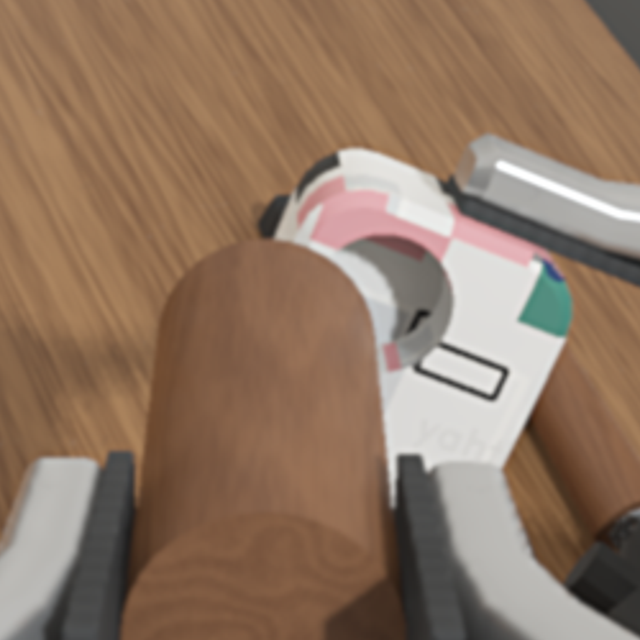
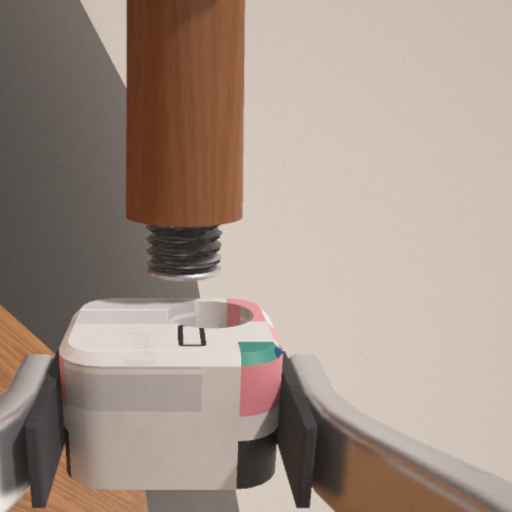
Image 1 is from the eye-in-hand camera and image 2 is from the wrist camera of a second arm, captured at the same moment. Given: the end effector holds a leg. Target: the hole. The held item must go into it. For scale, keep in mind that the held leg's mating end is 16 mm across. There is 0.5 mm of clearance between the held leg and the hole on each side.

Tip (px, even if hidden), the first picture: (266, 314)
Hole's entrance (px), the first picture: (382, 304)
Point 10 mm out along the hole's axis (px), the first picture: (387, 329)
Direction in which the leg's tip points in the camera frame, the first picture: [0.00, -0.39, 0.92]
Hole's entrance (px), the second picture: (209, 314)
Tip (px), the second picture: (183, 272)
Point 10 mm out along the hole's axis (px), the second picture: (210, 263)
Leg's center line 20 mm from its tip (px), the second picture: (184, 174)
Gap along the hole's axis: 5 mm
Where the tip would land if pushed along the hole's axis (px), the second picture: (183, 295)
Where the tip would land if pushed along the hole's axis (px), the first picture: (266, 302)

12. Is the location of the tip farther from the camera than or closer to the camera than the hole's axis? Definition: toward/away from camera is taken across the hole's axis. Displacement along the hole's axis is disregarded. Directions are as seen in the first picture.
Closer

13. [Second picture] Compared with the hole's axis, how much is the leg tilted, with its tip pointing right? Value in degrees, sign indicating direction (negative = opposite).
0

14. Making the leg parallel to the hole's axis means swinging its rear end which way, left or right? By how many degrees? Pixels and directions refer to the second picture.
0 degrees
